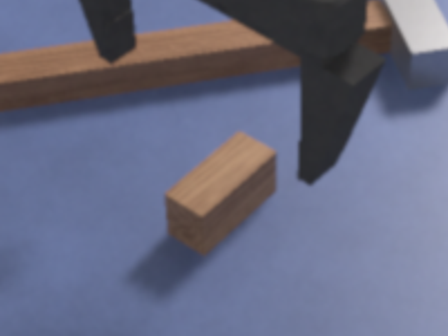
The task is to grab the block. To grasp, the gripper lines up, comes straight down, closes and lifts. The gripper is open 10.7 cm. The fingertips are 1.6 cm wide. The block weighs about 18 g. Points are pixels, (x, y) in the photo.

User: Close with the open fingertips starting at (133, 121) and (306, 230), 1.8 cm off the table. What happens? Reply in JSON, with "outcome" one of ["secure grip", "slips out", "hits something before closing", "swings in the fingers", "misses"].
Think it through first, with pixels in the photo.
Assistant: Way in: clear.
The fingers overlap it by 0.8 cm from their tips.
Width at the pads: 2.1 cm
Once gripped, the pads press on it head-on.
Weight: about 18 g
Center of mass: (222, 192), 0.4 cm horizontally from the middle of where it's gripped
The pads can hold that.
Answer: {"outcome": "secure grip"}
